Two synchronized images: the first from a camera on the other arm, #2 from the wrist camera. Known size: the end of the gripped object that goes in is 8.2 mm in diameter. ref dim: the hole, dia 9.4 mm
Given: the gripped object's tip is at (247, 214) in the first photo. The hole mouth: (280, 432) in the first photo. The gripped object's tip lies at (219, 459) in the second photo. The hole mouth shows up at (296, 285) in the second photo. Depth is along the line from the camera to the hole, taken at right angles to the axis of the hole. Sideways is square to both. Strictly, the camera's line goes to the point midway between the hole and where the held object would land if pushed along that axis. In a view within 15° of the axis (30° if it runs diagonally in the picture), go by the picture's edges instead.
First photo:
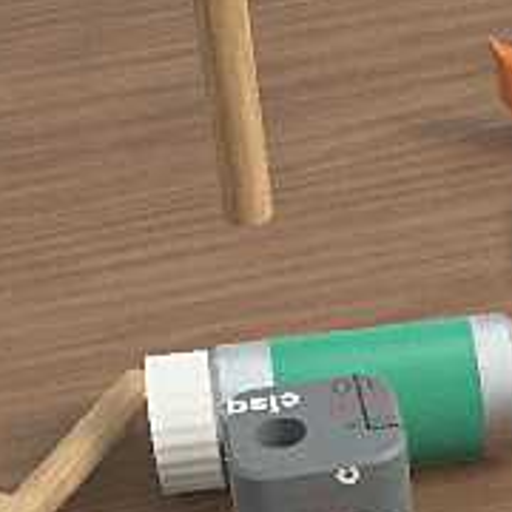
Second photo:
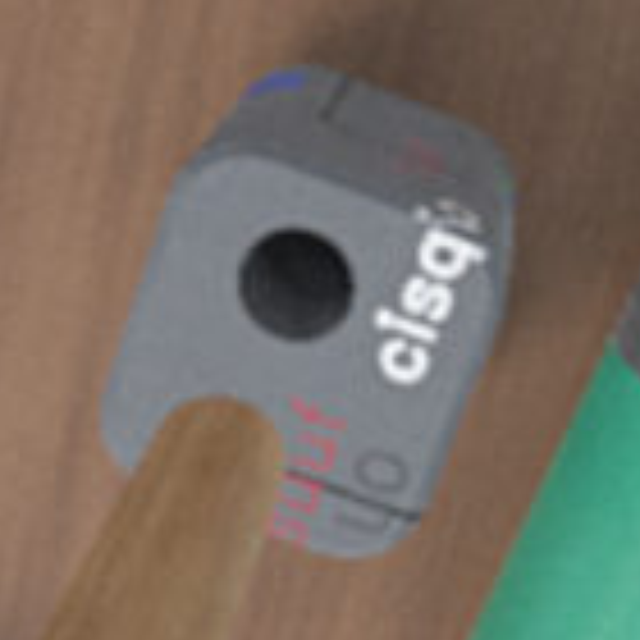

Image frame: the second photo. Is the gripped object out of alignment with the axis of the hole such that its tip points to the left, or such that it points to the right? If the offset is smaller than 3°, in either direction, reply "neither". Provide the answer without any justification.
neither
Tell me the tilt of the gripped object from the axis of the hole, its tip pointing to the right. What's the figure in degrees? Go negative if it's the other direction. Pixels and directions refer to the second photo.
0
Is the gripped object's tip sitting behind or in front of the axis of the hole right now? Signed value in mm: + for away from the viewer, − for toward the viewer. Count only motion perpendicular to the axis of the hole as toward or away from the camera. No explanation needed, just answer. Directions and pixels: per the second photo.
-1
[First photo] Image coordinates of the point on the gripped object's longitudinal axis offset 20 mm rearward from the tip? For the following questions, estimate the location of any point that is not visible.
(231, 97)
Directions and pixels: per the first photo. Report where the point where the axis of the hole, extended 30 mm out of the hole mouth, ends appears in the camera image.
(260, 282)
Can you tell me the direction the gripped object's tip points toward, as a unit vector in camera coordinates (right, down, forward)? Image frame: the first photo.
[0.03, 0.78, 0.63]
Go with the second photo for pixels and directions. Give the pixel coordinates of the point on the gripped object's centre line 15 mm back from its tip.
(176, 553)
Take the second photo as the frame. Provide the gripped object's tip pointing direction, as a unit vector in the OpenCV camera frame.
[-0.01, -0.37, 0.93]
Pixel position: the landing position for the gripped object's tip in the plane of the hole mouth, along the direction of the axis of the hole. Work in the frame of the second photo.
(302, 280)
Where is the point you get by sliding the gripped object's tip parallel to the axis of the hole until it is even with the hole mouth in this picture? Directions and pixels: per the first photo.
(277, 432)
